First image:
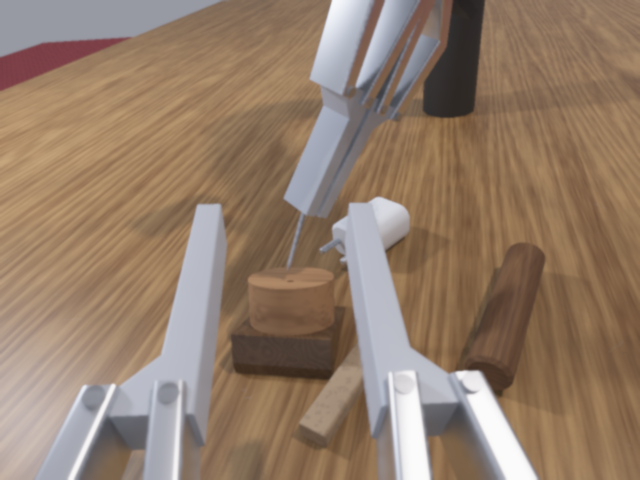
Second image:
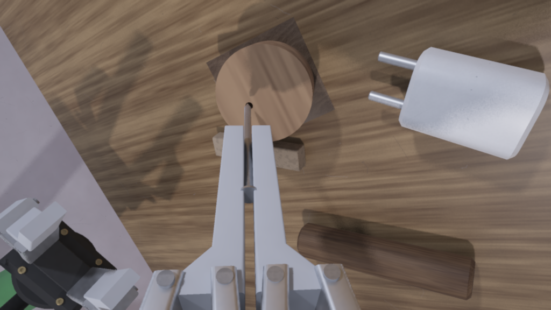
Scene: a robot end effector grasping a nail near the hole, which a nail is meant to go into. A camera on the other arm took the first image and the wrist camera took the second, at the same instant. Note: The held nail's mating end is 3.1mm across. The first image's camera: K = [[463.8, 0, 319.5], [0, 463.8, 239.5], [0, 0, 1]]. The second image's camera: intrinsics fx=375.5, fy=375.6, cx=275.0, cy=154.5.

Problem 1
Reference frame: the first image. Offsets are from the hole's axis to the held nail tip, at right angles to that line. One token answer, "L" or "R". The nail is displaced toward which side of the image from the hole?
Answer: L
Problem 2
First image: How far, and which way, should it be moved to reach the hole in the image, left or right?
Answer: 1.4 mm right
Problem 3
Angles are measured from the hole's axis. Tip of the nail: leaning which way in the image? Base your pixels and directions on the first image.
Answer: Left
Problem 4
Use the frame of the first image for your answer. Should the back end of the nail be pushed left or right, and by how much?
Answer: Left, 17°
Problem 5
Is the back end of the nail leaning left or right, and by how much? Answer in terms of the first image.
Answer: Right, 17°
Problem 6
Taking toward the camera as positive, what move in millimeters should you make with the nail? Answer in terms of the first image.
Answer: 1.5 mm
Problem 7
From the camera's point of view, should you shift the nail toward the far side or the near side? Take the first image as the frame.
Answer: The near side
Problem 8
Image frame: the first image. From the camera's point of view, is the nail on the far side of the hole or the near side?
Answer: The far side
